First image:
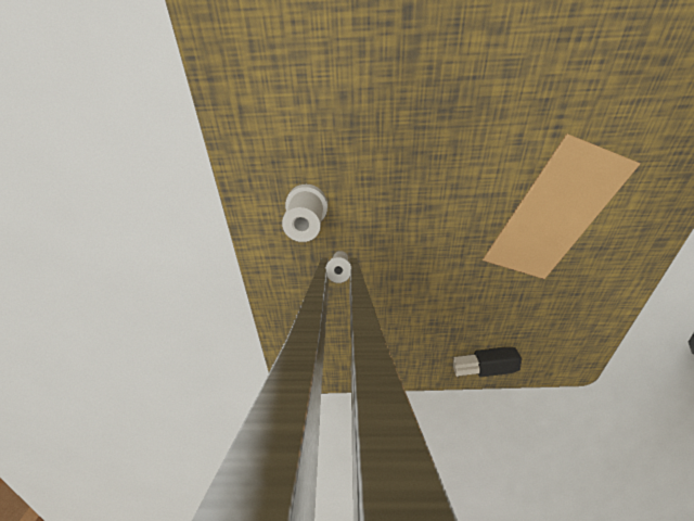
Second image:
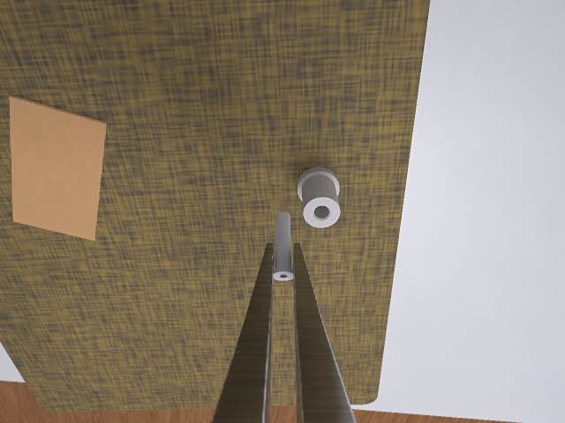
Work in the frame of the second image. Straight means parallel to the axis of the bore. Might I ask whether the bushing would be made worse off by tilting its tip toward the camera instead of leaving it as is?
Yes
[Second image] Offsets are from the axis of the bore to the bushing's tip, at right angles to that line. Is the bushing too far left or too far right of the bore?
left
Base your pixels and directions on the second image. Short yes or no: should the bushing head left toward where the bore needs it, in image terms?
No
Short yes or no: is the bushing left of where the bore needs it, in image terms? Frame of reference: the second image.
Yes
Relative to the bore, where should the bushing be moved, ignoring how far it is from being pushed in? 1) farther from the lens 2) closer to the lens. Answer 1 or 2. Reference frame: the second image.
1
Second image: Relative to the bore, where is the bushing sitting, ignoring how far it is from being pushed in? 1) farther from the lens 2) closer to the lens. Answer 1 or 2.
2
